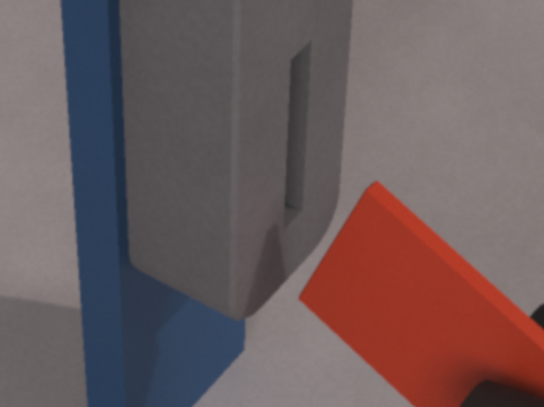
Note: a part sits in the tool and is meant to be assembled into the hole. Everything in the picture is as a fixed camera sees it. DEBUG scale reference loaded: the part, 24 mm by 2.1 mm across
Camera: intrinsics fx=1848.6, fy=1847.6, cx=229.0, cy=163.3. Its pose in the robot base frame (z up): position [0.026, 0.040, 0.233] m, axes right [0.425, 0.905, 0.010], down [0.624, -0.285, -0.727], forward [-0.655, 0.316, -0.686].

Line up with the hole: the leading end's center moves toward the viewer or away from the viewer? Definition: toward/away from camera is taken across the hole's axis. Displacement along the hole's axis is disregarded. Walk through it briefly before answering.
Leading end at [335, 241], hole at [296, 138]
Gap along the axis ≈ 5.9 mm
Pushed straight in, it lands at [292, 220]
Its miss has a component of 31.5 px away from the viewer
Scale that way ≈ 3.27 px/mm
Offset = 31.5 / 3.27 = 9.6 mm
Final answer: toward

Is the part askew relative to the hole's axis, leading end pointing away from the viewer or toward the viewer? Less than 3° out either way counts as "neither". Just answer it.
toward

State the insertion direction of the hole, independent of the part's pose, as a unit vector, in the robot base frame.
[-0.86, -0.50, 0.00]

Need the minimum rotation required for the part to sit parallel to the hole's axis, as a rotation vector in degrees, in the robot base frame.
[10, -17, 5]

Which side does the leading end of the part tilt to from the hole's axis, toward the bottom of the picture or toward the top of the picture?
up

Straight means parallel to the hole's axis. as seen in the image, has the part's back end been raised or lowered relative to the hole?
it's been lowered.

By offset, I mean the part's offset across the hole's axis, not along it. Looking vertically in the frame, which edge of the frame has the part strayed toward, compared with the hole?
The bottom edge
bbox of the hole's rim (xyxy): [283, 39, 311, 230]
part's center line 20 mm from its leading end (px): [464, 359]
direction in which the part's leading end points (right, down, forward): [-0.72, -0.66, 0.21]
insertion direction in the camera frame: [-0.82, -0.40, 0.41]
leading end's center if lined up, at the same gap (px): [341, 159]
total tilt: 20°
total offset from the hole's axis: 12.9 mm
